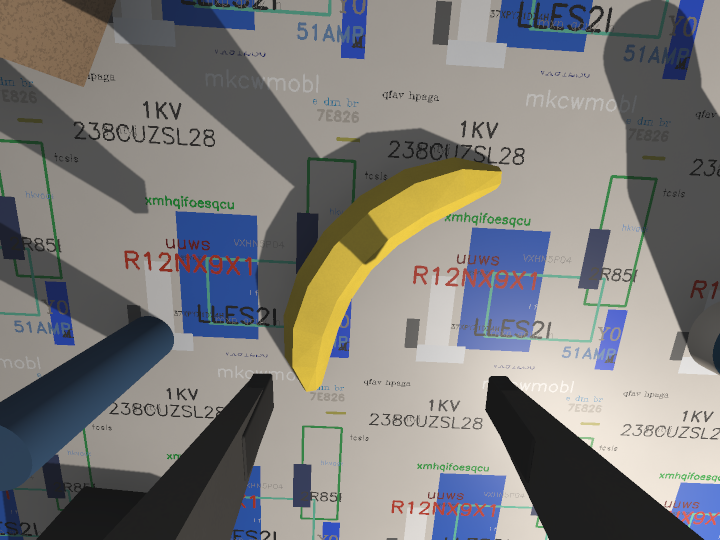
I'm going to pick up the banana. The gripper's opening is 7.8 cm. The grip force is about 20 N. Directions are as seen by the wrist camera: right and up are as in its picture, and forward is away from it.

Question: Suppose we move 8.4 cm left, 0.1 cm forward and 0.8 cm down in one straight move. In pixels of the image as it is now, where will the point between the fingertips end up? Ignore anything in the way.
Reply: (151, 414)

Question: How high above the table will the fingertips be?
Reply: 7.4 cm

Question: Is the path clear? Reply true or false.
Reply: false
